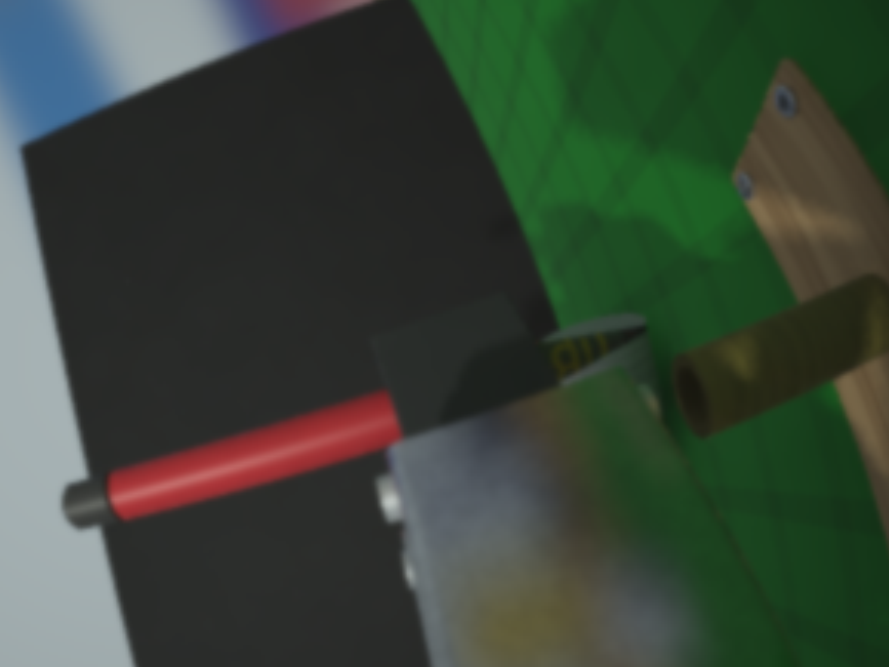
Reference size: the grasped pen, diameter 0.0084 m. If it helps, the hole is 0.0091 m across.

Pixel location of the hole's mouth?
(691, 396)

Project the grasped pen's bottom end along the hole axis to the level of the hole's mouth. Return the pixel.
(647, 327)

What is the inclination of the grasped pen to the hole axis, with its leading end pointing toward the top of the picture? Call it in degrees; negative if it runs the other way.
0

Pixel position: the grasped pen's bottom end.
(646, 327)

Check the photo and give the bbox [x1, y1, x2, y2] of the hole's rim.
[676, 364, 706, 427]

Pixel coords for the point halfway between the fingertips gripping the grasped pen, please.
(451, 372)

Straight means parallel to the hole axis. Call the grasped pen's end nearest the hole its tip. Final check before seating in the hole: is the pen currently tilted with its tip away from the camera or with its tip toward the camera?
It is tilted with its tip 2° toward the camera.

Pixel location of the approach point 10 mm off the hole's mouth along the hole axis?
(631, 419)

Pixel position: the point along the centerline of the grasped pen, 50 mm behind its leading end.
(344, 430)

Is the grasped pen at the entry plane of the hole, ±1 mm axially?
Yes

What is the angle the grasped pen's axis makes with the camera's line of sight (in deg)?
70°

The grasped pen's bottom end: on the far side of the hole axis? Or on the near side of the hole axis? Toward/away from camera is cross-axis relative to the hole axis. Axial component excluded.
Far side

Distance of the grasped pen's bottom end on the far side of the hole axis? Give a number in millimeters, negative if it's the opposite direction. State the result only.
8

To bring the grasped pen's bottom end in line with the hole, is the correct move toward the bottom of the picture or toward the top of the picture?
Down

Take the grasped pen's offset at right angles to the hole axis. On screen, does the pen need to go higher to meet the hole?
No

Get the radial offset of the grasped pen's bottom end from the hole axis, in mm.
14 mm
